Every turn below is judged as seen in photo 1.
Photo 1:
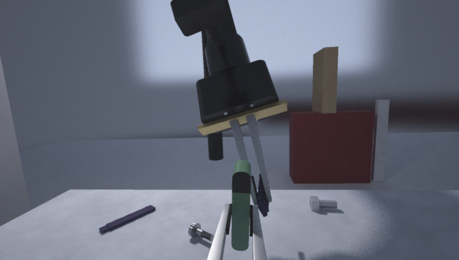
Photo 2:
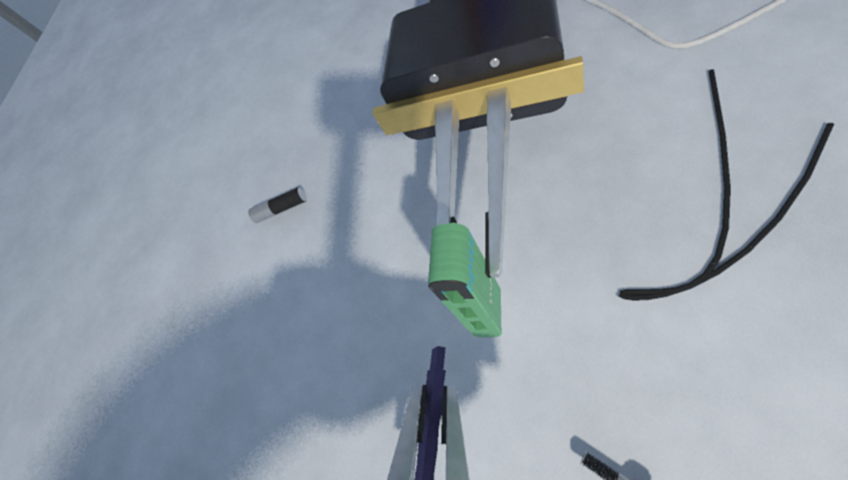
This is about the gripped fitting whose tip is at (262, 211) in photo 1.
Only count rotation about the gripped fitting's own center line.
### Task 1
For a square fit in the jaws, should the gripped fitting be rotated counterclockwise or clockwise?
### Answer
clockwise

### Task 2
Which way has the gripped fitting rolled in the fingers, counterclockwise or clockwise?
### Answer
counterclockwise
